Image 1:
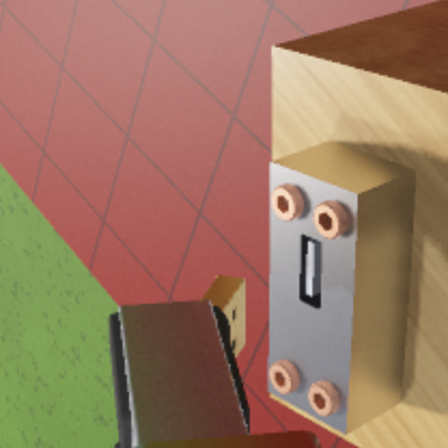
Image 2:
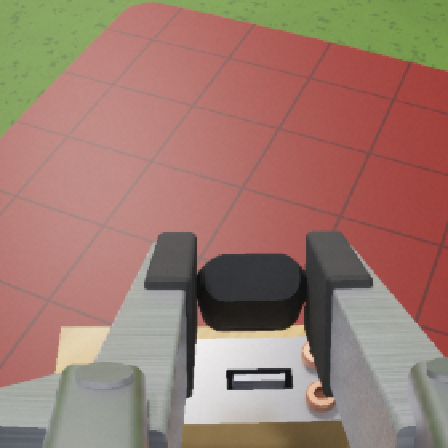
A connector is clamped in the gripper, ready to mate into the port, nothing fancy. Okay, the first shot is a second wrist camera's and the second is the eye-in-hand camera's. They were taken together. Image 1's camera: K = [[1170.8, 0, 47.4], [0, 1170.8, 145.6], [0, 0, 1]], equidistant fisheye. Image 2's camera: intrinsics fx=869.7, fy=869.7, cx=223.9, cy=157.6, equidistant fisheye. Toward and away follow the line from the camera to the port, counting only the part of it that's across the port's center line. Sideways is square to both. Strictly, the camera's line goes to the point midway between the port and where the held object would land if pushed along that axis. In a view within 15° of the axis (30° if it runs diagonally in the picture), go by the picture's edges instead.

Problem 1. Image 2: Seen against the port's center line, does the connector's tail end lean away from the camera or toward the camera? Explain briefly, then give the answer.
If it were straight, the connector would be seen about 38° from end-on
It's seen about 9° from end-on
Its tail end leans 38 - 9 = 29° toward the camera, so its tip points away from the camera
=> toward

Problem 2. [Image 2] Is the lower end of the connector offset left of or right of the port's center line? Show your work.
Tip at [249, 319], port at [259, 379]
Gap along the axis ≈ 15.3 mm
Pushed straight in, it lands at [247, 369]
Its miss has a component of 12.2 px left
Scale that way ≈ 5.37 px/mm
Offset = 12.2 / 5.37 = 2.3 mm
=> left

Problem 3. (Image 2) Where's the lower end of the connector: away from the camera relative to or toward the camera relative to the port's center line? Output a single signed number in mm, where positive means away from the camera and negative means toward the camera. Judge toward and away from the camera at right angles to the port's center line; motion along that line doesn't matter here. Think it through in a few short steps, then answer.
Image 2: tip at [249, 319], port at [259, 379]
Image 1: tip at [232, 309], port at [310, 272]
Let g be the gap along the axis, d the offset away from image 2's camera, and s the offset to the right in image 2
s ≈ -2.3 mm
In image 2 it looks 10.3 mm out along the axis: 0.57 g + 0.82 d + 0.01 s = 10.3
In image 1 it looks 0.4 mm across the axis (down is positive): -0.65 d - 0.76 s = 0.4
Solving: g = 15.1 mm, d = 2.1 mm
=> 2.1

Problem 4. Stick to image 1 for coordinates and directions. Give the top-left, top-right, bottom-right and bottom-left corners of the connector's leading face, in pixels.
[218, 273], [245, 277], [245, 343], [219, 339]

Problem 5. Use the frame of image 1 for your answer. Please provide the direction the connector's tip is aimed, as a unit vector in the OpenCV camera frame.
[0.45, -0.36, 0.82]

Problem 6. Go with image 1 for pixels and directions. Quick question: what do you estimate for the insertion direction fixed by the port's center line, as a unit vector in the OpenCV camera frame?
[0.83, -0.25, 0.51]

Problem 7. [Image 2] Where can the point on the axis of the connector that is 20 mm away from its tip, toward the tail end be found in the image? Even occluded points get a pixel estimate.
[250, 298]

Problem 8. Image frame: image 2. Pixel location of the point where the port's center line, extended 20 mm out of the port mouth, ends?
[263, 312]

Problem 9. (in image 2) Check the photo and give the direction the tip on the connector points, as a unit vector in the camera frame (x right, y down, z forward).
[0.02, 0.34, 0.94]

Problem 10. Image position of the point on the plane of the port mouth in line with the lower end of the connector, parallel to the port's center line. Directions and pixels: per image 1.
[300, 278]

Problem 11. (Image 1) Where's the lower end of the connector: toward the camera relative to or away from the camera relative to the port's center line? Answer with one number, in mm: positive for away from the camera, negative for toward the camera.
3.1

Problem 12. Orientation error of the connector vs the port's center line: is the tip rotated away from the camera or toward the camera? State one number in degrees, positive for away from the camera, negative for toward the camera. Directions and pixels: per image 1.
23

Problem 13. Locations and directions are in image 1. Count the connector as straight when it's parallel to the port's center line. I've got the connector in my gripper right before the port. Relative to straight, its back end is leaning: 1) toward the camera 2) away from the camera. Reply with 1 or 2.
1
